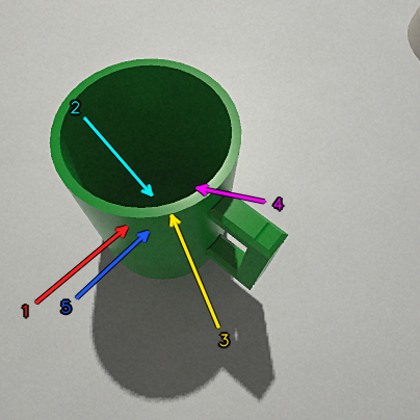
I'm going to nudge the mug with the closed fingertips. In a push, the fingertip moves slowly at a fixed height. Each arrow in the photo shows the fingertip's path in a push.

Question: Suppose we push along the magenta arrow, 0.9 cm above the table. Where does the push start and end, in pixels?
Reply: From [263, 201] to [197, 188]

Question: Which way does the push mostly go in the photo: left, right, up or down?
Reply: left

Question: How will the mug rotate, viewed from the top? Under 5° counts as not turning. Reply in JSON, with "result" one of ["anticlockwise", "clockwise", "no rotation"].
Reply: {"result": "anticlockwise"}
